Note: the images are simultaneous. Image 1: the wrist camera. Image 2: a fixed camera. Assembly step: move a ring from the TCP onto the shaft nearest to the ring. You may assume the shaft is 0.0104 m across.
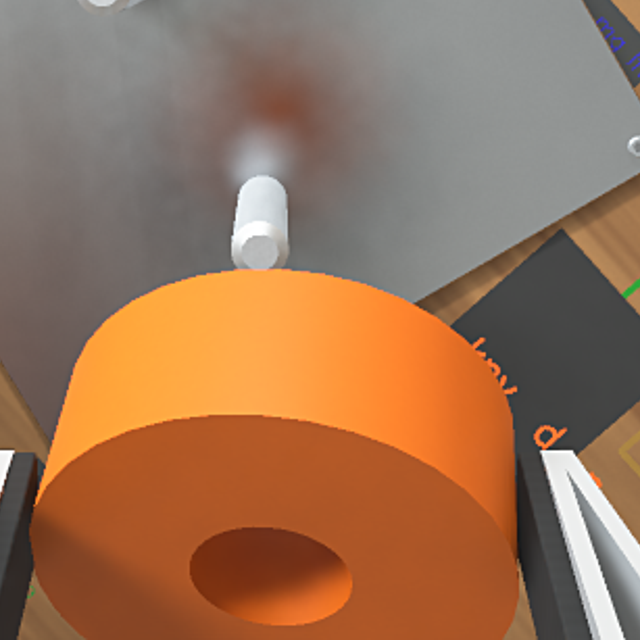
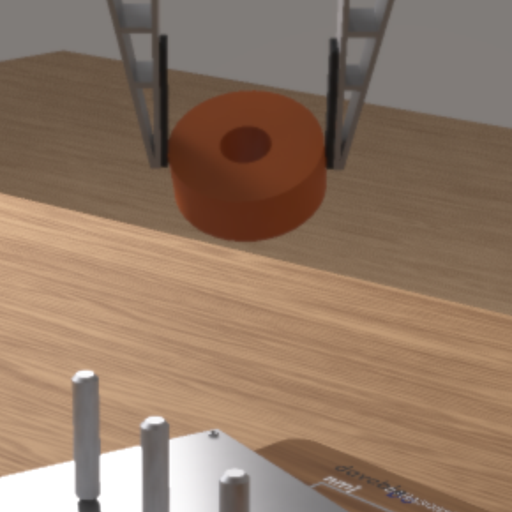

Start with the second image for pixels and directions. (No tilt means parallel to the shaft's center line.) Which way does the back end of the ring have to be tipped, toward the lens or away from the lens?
Away from the lens
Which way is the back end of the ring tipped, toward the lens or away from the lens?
Toward the lens
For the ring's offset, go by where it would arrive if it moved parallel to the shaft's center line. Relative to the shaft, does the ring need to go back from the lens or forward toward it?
Forward toward the lens, 3 mm.
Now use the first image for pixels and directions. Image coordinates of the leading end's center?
x=289, y=427
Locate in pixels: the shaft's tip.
x=259, y=252
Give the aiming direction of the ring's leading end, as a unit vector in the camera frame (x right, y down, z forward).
[0.11, -0.57, 0.82]
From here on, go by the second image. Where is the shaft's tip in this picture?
x=234, y=472
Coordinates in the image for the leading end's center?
x=250, y=185
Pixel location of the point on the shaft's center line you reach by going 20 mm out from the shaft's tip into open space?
x=235, y=417
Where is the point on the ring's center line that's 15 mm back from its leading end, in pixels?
x=246, y=152
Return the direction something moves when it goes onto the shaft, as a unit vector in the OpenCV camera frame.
[-0.03, 0.94, 0.33]
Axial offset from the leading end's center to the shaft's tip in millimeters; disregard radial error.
98 mm
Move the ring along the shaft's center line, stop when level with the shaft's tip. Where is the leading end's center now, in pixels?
x=247, y=469
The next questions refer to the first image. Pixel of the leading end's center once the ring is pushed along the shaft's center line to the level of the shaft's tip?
x=284, y=236
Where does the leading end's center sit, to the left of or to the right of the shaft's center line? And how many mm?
Right, 4 mm
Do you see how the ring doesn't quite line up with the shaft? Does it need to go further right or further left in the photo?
It needs to go further left.
